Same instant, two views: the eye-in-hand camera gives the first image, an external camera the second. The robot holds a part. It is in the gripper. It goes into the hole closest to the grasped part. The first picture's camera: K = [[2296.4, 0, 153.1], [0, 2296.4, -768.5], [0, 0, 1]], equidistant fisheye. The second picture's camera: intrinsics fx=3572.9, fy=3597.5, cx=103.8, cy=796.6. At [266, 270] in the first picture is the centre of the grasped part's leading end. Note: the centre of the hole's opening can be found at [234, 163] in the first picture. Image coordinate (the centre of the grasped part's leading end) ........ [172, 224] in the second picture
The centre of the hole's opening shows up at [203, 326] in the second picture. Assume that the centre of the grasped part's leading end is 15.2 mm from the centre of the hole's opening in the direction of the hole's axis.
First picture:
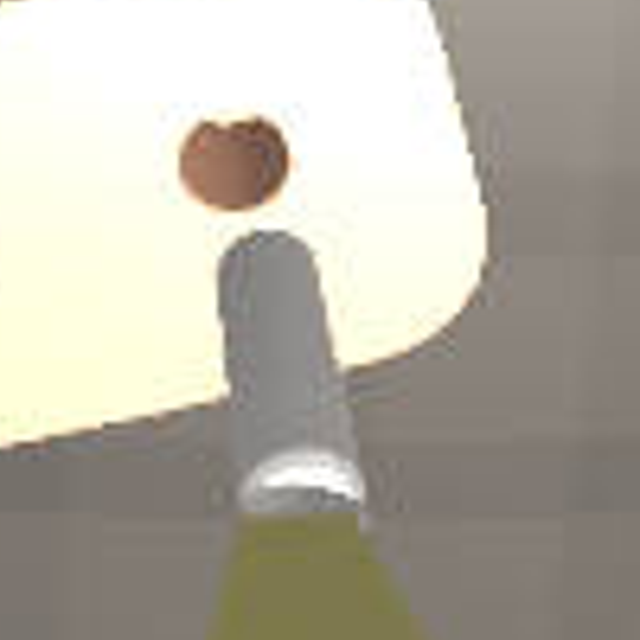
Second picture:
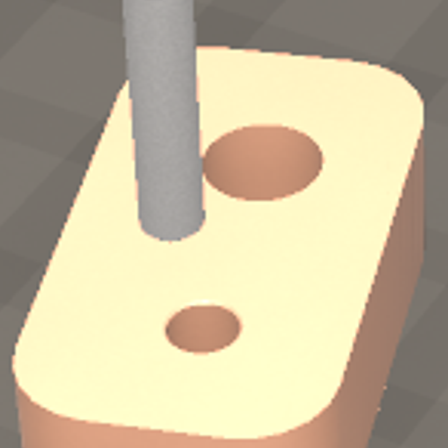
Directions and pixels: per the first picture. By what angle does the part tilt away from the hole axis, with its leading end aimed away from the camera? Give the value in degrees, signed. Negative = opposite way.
1
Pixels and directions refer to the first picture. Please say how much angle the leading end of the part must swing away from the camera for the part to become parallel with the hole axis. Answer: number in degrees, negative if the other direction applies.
-1
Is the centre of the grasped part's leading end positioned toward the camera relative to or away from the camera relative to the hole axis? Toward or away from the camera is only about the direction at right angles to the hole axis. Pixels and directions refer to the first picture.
Away
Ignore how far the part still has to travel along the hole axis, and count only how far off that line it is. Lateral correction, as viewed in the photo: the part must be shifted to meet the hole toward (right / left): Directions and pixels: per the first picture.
Left
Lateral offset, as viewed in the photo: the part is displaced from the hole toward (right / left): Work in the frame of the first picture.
Right
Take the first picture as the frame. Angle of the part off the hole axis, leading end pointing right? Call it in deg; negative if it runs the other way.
-1
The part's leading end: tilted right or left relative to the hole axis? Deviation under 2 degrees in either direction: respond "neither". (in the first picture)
neither
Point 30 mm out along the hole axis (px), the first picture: [251, 339]
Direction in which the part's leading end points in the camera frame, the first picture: [-0.02, 0.02, 1.00]
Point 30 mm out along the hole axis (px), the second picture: [189, 110]
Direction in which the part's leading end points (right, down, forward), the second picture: [0.07, 0.65, 0.75]
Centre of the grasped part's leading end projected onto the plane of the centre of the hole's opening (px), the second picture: [179, 330]
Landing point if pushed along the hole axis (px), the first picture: [256, 187]
